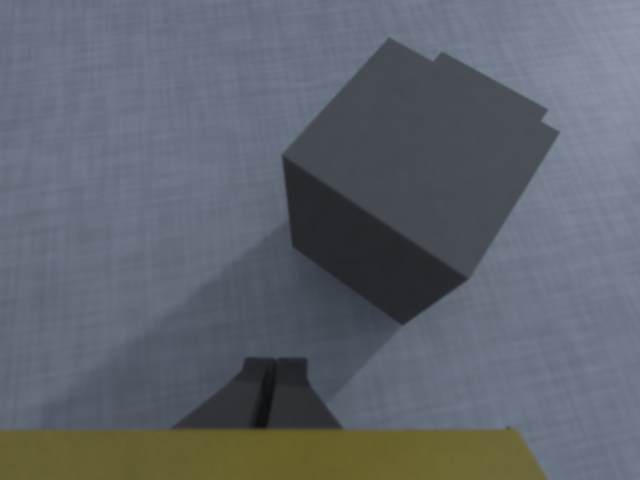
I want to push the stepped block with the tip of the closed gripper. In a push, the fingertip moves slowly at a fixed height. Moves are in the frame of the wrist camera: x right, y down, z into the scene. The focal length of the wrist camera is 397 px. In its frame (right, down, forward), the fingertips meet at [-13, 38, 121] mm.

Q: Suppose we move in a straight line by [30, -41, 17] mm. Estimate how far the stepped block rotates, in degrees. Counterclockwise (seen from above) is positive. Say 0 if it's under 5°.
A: 0

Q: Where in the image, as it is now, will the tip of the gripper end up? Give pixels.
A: [369, 231]
